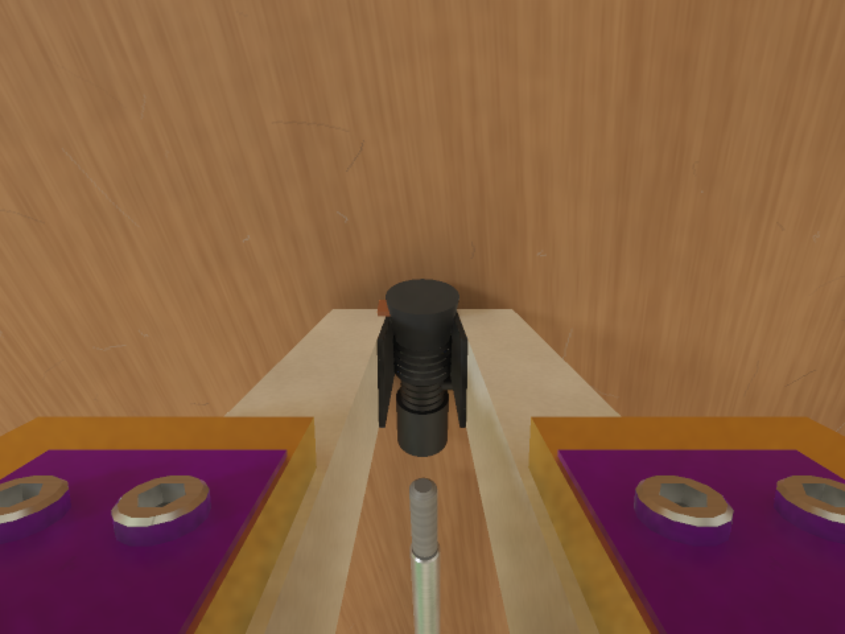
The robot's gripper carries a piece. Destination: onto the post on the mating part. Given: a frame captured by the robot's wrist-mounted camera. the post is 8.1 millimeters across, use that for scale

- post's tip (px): x=423, y=485
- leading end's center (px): x=422, y=438
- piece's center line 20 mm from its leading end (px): x=422, y=382
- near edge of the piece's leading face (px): x=423, y=457
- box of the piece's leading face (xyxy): [397, 421, 447, 457]
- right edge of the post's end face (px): x=431, y=485
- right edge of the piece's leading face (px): x=447, y=438
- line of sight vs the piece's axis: 45 degrees
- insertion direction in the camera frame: [0.02, 0.86, 0.52]
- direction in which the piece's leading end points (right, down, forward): [0.00, 0.86, 0.52]
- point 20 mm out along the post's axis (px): x=421, y=434
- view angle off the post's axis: 39 degrees
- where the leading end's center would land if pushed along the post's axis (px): x=423, y=473
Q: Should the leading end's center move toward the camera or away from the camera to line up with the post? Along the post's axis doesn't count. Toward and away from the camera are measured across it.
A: toward
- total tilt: 1 degree
